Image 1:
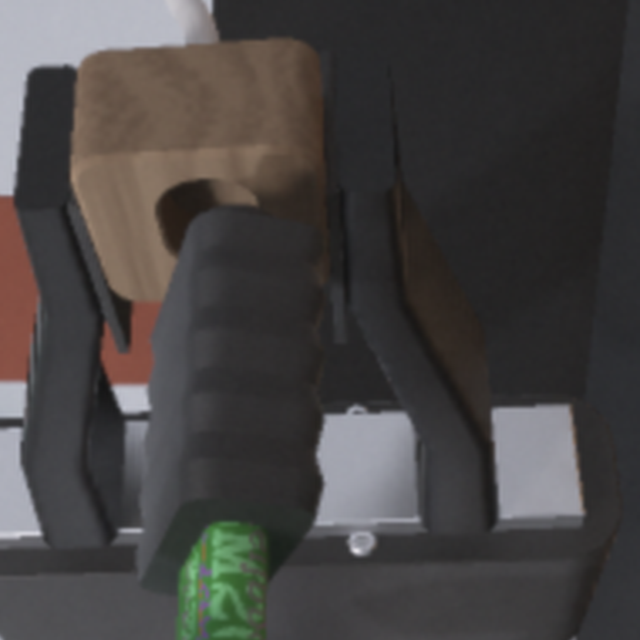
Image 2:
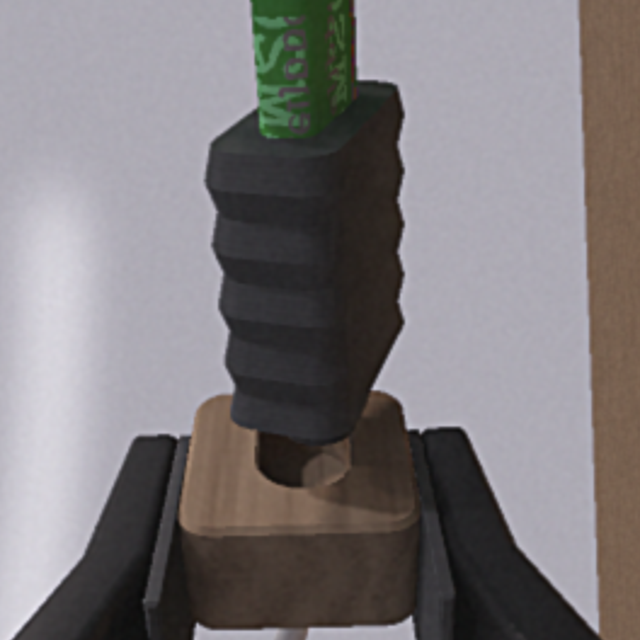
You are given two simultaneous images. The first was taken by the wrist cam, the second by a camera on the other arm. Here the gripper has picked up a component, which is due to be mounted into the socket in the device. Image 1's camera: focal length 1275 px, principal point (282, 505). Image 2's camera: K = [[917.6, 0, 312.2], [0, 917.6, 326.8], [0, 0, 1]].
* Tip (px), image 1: (234, 240)
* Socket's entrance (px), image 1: (212, 226)
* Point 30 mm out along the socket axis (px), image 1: (208, 449)
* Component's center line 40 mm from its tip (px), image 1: (222, 555)
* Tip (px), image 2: (326, 413)
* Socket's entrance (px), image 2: (304, 444)
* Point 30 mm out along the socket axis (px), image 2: (297, 232)
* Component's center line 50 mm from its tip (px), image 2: (306, 18)
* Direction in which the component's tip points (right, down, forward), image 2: [0.05, 0.87, 0.48]
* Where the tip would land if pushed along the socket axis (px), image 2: (326, 435)
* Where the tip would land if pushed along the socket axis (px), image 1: (234, 215)
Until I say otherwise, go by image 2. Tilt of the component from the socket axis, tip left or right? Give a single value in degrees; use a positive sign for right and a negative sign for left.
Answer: 2
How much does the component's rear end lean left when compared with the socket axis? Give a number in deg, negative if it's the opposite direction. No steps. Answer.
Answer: 2
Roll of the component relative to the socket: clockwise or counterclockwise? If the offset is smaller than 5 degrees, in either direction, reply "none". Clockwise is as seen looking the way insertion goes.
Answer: Clockwise
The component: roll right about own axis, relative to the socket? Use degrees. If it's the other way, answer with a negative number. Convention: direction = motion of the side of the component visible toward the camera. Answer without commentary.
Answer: -20
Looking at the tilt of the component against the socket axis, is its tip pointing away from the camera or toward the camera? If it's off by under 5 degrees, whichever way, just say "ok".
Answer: ok
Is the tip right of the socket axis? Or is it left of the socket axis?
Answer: Right
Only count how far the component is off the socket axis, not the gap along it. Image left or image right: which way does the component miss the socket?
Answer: Image right
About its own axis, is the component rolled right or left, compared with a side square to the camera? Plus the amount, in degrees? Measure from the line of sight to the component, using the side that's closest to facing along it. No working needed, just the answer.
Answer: Left, 20 degrees
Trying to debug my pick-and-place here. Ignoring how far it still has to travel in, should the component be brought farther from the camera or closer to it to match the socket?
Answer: Closer
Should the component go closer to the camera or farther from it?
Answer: Closer
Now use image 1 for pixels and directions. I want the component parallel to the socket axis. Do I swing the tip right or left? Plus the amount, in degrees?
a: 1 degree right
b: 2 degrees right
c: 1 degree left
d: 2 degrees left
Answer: d
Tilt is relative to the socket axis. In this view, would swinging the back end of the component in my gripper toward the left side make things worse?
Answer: Yes
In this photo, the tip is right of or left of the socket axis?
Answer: Right
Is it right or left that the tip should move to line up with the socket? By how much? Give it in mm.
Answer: Left, 2.7 mm
